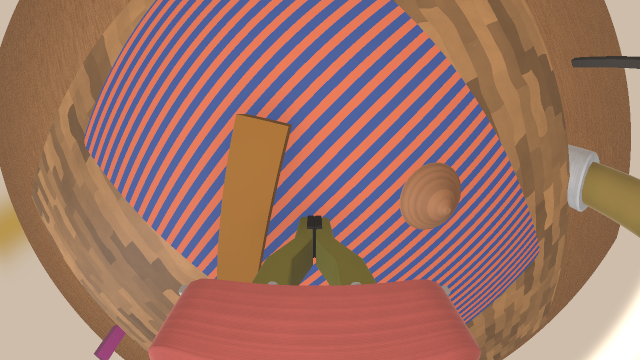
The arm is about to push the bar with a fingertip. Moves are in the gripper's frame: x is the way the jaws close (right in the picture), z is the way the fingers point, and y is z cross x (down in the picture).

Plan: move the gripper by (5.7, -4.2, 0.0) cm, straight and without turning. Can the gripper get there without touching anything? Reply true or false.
true
